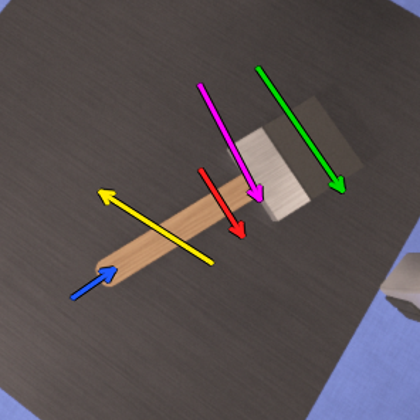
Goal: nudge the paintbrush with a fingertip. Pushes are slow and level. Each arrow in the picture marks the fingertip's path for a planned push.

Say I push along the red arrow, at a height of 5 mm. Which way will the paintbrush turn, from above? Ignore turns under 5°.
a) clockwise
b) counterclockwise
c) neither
b
